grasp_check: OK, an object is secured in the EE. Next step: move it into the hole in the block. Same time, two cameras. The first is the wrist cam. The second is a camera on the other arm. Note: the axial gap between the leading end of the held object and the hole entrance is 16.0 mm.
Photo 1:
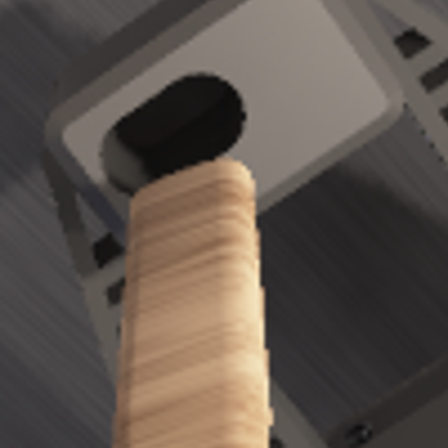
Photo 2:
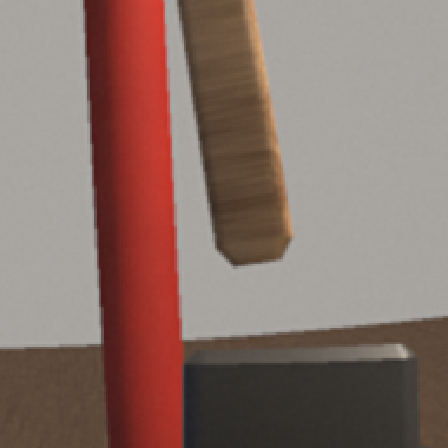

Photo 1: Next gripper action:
Tilt the object's back end 2.2° right and 10.8° up in the image, pivoting on its leading end. Roll it 12.5° counterclockwise, as seen from its back end. Shift the object 2.7 mm up in the image. Then slide it straight in.

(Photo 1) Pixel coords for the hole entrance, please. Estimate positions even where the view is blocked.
[172, 136]

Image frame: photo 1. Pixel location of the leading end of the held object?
[190, 183]

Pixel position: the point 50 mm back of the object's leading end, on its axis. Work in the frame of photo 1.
[191, 391]

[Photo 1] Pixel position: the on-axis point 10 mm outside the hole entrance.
[174, 151]

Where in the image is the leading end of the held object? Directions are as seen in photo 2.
[257, 263]

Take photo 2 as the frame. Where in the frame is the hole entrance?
[258, 350]

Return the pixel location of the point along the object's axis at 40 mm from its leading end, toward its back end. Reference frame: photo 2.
[224, 55]

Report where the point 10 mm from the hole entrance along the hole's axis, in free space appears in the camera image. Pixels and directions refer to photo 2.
[258, 297]

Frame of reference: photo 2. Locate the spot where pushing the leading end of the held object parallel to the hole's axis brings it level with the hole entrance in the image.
[258, 350]

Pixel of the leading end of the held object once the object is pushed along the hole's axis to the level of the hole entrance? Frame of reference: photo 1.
[186, 156]

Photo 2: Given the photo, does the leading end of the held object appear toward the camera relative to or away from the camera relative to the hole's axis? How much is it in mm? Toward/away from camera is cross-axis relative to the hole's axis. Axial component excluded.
Toward, 3.2 mm

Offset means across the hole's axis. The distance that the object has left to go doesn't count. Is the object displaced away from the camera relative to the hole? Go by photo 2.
No
